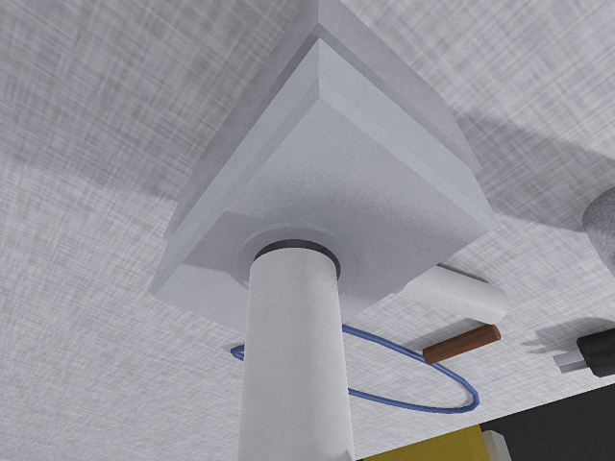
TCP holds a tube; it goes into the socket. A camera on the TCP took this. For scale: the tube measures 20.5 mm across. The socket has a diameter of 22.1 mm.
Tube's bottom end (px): (293, 272)
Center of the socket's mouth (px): (296, 270)
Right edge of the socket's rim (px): (340, 273)
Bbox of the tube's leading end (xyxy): [250, 247, 335, 293]
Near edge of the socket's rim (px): (298, 239)
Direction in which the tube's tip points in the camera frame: [-0.03, -0.78, 0.63]
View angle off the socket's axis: 49°
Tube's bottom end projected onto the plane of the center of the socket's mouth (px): (293, 264)

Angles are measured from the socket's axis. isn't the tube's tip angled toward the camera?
yes

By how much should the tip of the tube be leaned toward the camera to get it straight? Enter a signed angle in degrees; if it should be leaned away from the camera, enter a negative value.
-8°

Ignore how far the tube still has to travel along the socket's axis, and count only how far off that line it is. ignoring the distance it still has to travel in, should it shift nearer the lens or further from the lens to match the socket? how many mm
further from the lens, 2.4 mm

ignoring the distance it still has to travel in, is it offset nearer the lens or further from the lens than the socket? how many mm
nearer the lens, 2.4 mm

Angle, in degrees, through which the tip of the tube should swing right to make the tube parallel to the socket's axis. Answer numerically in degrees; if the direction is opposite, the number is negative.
4

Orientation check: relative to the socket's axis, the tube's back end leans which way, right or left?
Right
